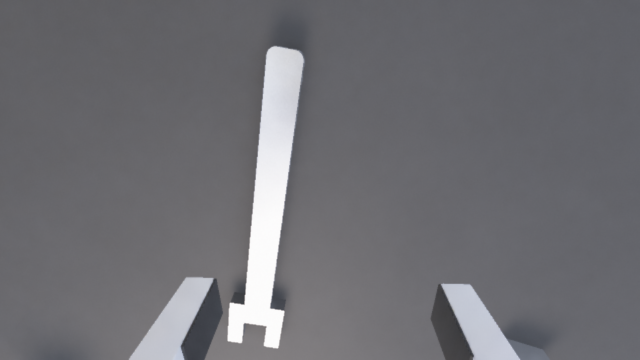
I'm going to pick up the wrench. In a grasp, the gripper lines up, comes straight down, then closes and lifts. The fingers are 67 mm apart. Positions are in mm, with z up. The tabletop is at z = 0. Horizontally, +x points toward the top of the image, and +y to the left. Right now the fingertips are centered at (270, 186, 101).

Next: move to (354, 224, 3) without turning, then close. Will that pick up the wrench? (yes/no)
no
